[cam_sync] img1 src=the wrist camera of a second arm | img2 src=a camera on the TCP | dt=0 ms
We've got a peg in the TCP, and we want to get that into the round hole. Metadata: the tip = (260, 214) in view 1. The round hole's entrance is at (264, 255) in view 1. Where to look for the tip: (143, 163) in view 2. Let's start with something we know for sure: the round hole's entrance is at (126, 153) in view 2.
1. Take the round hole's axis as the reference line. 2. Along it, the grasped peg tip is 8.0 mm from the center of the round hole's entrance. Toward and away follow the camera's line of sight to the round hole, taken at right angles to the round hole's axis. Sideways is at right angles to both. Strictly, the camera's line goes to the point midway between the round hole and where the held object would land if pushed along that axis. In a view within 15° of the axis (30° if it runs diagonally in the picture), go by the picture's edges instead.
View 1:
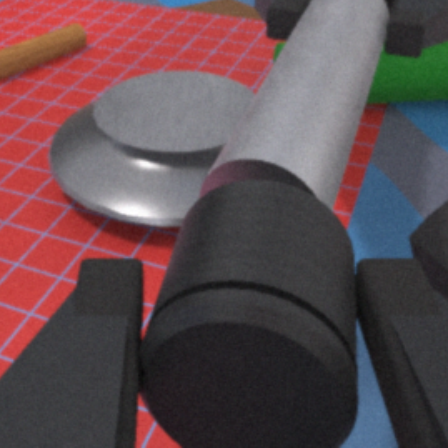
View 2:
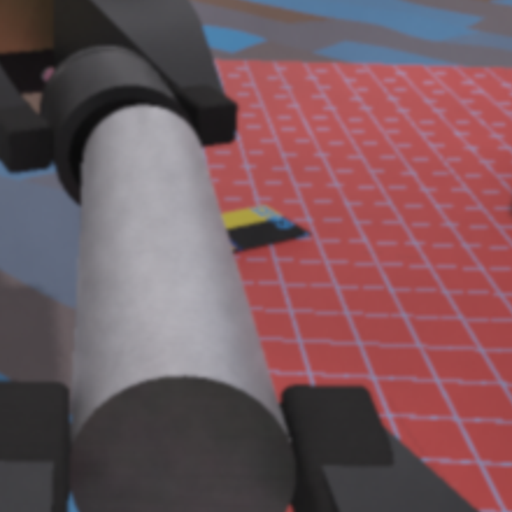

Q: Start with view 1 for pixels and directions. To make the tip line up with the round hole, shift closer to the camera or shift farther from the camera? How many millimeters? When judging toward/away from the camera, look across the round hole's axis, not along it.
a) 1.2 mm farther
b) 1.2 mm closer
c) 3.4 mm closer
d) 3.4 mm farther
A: a

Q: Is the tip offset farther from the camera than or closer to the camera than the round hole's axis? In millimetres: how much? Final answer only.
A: closer, 1.2 mm
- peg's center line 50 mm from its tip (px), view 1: (322, 75)
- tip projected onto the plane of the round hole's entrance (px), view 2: (133, 146)
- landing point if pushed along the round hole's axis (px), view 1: (254, 246)

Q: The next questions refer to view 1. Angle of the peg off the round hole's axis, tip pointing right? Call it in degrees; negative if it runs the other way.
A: -9

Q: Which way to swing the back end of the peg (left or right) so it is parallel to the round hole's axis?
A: left

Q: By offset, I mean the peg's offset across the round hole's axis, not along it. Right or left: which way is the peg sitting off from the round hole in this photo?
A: left

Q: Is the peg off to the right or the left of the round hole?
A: It's off to the left.

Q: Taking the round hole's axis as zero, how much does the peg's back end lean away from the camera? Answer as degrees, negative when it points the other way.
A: -4
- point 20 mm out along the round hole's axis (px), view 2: (149, 200)
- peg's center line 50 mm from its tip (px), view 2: (159, 300)

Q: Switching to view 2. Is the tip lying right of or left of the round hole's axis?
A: right

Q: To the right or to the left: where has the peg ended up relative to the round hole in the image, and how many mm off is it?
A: To the right, 1.9 mm
